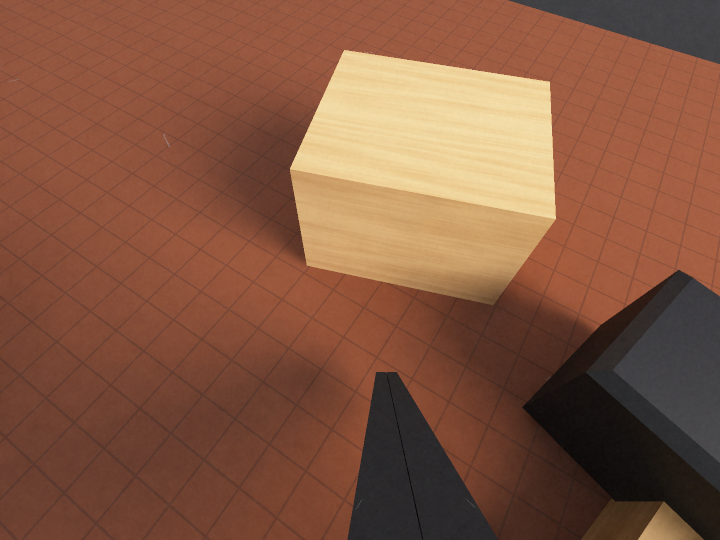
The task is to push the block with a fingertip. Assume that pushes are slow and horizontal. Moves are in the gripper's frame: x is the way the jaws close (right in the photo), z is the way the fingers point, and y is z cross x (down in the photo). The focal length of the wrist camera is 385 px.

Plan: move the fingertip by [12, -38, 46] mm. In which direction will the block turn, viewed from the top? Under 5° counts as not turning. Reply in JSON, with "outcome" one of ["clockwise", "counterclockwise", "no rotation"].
{"outcome": "no rotation"}
